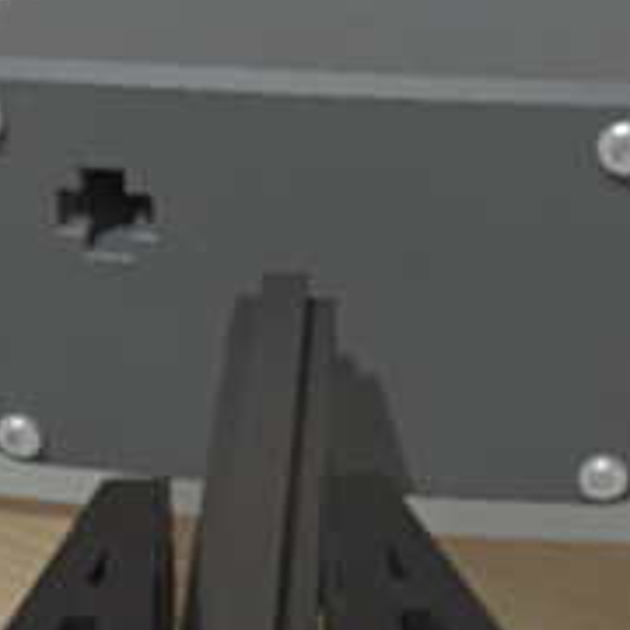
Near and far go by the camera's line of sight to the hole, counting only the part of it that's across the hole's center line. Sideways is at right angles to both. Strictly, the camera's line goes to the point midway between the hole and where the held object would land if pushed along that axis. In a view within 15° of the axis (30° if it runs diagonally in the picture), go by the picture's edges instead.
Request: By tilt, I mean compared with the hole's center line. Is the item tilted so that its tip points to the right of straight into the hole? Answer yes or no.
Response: no
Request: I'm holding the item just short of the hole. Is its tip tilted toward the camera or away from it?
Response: Away from the camera.
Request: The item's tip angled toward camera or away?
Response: away
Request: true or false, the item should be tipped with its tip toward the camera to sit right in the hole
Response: true
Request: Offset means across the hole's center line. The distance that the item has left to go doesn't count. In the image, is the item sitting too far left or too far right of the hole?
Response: Right
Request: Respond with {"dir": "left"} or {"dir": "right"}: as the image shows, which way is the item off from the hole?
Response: {"dir": "right"}
